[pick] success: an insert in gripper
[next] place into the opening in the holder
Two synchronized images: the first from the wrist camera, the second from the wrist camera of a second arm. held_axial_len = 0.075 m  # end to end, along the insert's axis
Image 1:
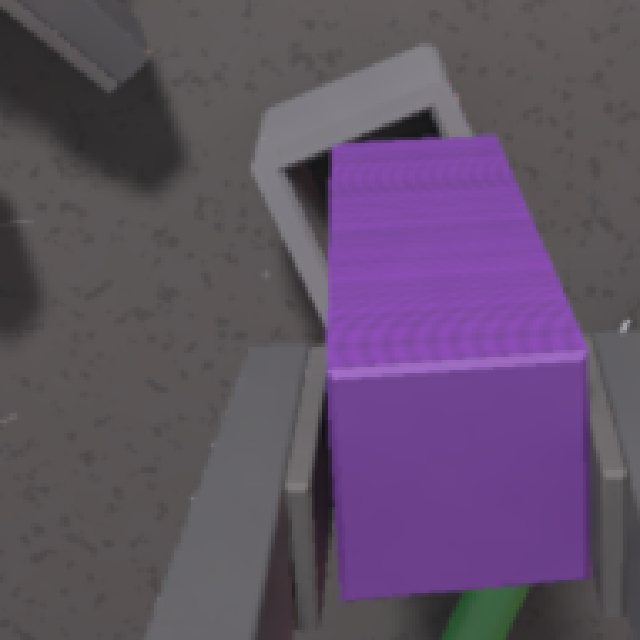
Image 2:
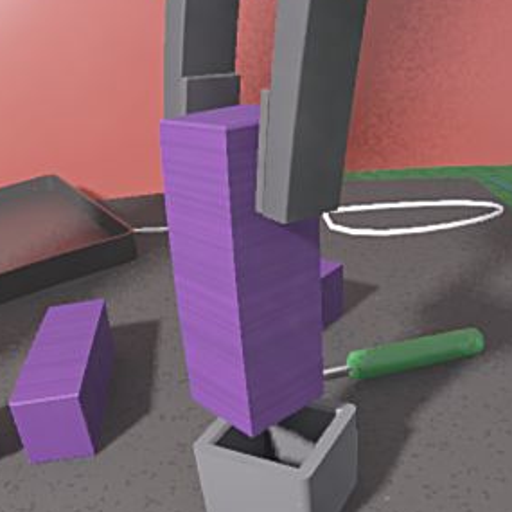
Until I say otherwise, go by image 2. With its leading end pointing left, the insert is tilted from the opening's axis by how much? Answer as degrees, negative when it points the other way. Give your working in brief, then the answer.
Leading end at (257, 398)
50 mm back along its center line: (242, 220)
If it were straight, that would be at (242, 220)
The difference has a component of 0.0 px right
At about 4.25 px/mm, that's 0.0 / 4.25 = 0.0 mm
Its rear end leans asin(0.0 / 50) = 0° that way
Final answer: 0

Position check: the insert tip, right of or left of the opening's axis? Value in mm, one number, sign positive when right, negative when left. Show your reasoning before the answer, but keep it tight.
Leading end at (257, 398), opening at (276, 426)
Gap along the axis ≈ 8.2 mm
Pushed straight in, it lands at (260, 423)
Its miss has a component of 15.4 px left
Scale that way ≈ 3.57 px/mm
Offset = 15.4 / 3.57 = 4.3 mm
Final answer: -4.3

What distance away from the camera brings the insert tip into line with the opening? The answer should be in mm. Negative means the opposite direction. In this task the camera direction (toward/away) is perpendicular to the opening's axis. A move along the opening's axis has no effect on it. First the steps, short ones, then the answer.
Image 2: leading end at (257, 398), opening at (276, 426)
Image 1: leading end at (417, 215), opening at (388, 211)
Let g be the gap along the axis, d the offset away from image 2's camera, and s the offset to the right in image 2
s ≈ -4.3 mm
In image 2 it looks 7.8 mm out along the axis: 0.81 g + 0.59 d + 0.01 s = 7.8
In image 1 it looks 4.5 mm across the axis (right is positive): 0.75 d - 0.66 s = 4.5
Solving: g = 8.1 mm, d = 2.2 mm
Final answer: -2.2

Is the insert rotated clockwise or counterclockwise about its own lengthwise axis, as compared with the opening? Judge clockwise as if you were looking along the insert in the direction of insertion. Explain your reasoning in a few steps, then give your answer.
Across its leading end, its midline runs from (223, 418) to (290, 380)
Matched to the opening, that would run from (235, 423) to (278, 376)
So it's rolled about 20° clockwise
Final answer: Clockwise
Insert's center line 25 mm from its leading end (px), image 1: (428, 278)
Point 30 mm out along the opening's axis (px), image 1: (396, 284)
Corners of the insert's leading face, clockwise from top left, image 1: (336, 147), (490, 138), (494, 280), (344, 291)
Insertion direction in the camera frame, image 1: [-0.09, -0.21, 0.97]
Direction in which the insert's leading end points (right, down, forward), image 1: [-0.09, -0.21, 0.97]
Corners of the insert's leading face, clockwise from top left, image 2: (196, 401), (262, 366), (320, 396), (253, 437)
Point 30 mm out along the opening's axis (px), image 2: (268, 329)
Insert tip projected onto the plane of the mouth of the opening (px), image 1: (414, 197)

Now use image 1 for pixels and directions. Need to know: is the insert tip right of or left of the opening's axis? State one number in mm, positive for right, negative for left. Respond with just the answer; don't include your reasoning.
+4.5

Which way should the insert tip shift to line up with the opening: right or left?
Left
